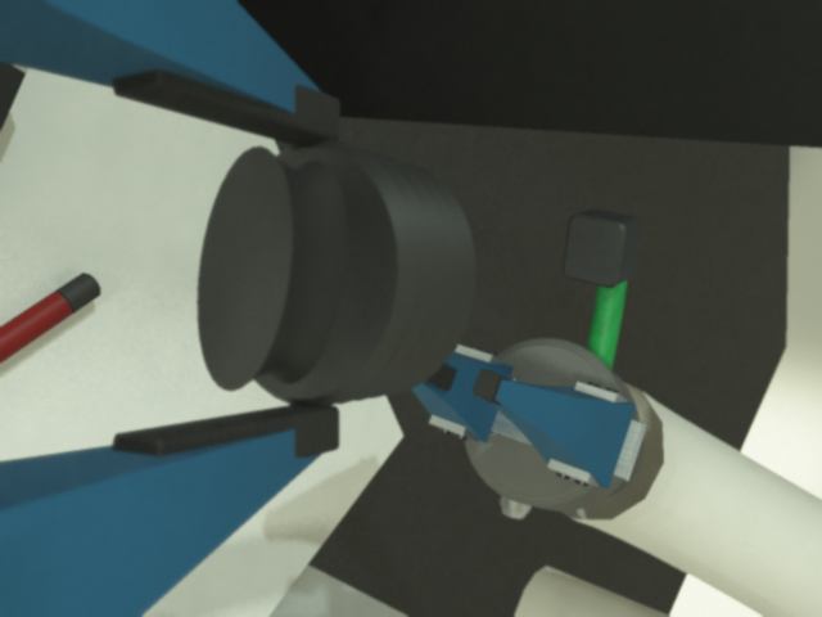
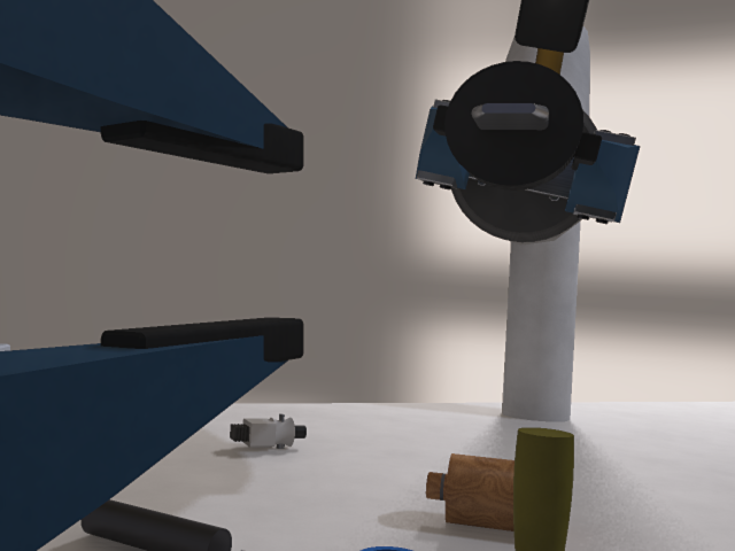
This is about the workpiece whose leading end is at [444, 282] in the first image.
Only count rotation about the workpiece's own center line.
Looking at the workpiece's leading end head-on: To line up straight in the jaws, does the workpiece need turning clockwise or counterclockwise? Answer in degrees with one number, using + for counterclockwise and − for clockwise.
-11

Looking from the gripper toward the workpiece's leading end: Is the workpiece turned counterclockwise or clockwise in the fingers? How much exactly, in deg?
11° clockwise

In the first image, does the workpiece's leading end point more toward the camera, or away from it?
away
